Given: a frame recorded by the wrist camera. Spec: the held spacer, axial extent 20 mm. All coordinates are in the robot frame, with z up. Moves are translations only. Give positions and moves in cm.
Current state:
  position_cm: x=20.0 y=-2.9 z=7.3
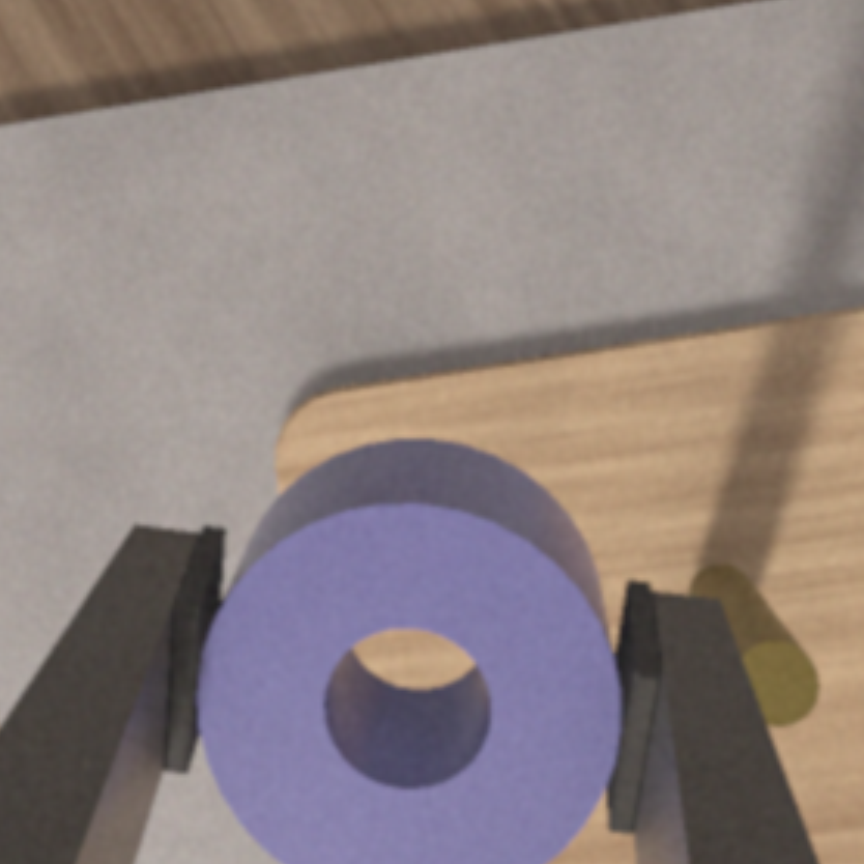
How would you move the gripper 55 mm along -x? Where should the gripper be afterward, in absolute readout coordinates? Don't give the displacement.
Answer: x=14.5 y=-2.9 z=7.3
